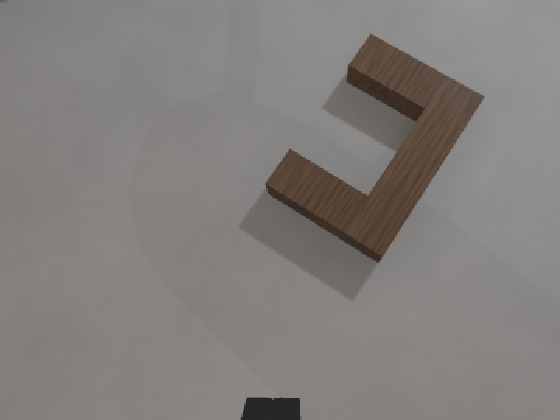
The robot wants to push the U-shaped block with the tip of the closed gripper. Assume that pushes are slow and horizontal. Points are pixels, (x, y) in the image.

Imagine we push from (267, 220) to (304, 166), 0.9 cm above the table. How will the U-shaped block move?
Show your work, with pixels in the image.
In the image, it goes mostly up.
The center of mass is at (385, 152).
The push's line passes left of the center of mass.
Pushing up, left of the center of mass, turns it clockwise.
Answer: It slides, and turns clockwise by about 15° (seen from above).
